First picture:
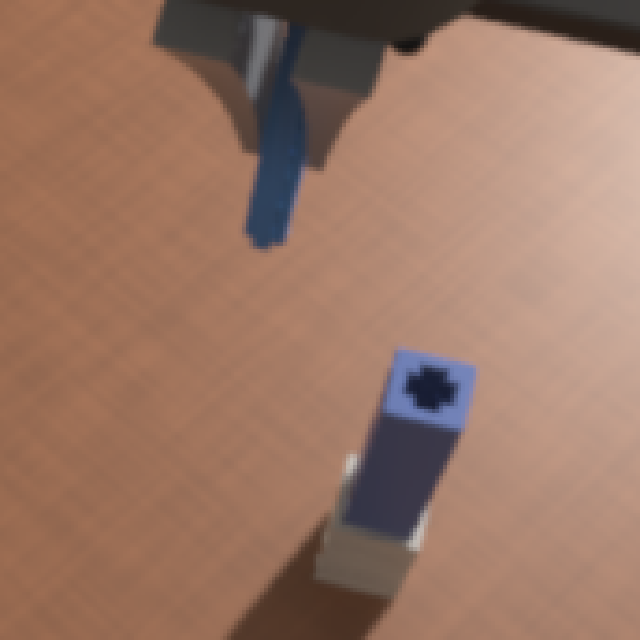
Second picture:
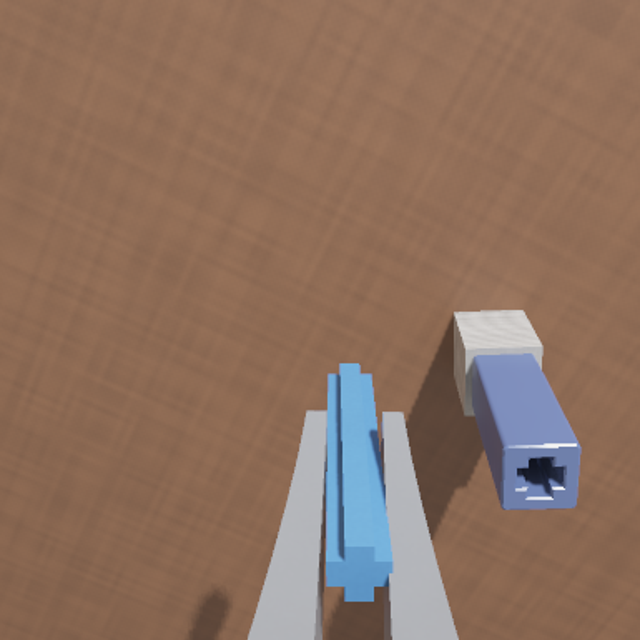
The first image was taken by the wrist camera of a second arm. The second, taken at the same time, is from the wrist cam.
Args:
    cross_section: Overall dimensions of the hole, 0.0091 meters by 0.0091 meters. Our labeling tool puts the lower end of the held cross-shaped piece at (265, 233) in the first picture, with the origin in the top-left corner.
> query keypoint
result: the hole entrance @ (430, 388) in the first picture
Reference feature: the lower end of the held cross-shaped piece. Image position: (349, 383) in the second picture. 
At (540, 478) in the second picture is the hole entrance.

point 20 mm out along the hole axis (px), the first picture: (457, 321)
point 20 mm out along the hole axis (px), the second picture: (566, 544)
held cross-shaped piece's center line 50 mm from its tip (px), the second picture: (358, 554)
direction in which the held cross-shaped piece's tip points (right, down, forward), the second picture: [0.01, -0.35, 0.94]
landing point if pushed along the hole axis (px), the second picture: (349, 376)
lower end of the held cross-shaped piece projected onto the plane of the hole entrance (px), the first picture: (263, 243)
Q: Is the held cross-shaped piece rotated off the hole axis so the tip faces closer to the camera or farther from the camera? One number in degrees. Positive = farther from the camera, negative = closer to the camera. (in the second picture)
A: 1.3
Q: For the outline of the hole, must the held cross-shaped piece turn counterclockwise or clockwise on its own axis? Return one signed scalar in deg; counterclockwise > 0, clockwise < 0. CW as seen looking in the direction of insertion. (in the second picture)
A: 2.8
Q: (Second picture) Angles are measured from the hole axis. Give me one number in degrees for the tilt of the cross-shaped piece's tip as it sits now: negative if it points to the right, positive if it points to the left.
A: +2.1°
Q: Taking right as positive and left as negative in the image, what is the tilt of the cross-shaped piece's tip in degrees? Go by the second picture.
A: -2.1°
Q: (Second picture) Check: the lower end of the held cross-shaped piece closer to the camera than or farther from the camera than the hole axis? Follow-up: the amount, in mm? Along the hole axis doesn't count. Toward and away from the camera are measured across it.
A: closer, 30.0 mm
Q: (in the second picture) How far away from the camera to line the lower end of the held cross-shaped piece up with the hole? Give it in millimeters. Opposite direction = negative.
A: 30.0
